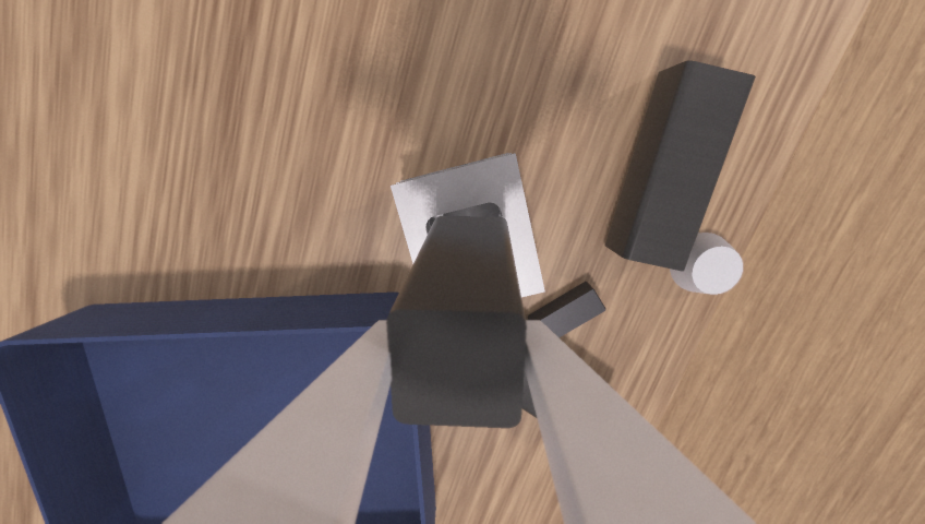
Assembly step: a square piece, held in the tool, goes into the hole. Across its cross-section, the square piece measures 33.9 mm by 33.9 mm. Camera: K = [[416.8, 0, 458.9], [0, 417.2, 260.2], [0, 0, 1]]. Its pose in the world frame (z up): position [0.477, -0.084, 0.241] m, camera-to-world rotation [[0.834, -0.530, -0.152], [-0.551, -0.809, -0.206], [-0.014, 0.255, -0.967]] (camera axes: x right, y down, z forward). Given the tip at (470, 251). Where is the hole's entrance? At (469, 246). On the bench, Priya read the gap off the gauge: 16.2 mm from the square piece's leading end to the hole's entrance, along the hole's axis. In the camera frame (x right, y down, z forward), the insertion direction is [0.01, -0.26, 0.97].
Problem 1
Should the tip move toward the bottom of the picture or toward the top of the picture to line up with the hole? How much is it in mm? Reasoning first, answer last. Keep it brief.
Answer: Tip at (470, 251), hole at (469, 246)
Gap along the axis ≈ 16.2 mm
Pushed straight in, it lands at (469, 244)
Its miss has a component of 2.2 px toward the top of the picture
Scale that way ≈ 1.93 px/mm
Offset = 2.2 / 1.93 = 1.1 mm
Answer: 1.1 mm down
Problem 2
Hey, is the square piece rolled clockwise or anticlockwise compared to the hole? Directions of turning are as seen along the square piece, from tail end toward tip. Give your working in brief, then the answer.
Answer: Across its tip, its midline runs from (434, 251) to (506, 252)
Matched to the hole, that would run from (435, 259) to (505, 243)
So it's rolled about 14° clockwise
Answer: Clockwise
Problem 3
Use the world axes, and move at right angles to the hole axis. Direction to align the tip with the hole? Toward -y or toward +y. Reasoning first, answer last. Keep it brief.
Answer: Move to the right ≈ 0.0 mm, along [0.83, -0.55, 0.00]
Move toward the bottom of the picture ≈ 1.1 mm, along [-0.55, -0.83, 0.00]
y: 0.0 × -0.55 + 1.1 × -0.83 = -0.9 mm
Answer: -y
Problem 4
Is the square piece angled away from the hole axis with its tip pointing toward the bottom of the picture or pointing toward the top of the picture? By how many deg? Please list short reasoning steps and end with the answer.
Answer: Tip at (470, 251)
50 mm back along its center line: (465, 296)
If it were straight, that would be at (471, 285)
The difference has a component of 11.1 px toward the bottom of the picture
At about 2.69 px/mm, that's 11.1 / 2.69 = 4.1 mm
Its tail end leans asin(4.1 / 50) = 5° that way, so its tip points toward the top of the picture
Answer: 5° up
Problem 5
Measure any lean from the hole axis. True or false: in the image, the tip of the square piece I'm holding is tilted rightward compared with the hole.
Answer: True
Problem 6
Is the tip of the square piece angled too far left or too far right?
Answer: Too far right
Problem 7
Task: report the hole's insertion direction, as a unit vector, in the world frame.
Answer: [0.00, 0.00, -1.00]
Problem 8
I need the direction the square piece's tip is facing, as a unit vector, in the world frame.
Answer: [0.09, 0.04, -1.00]
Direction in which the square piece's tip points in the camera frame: [0.06, -0.33, 0.94]
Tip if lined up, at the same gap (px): (470, 254)
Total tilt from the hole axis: 5°
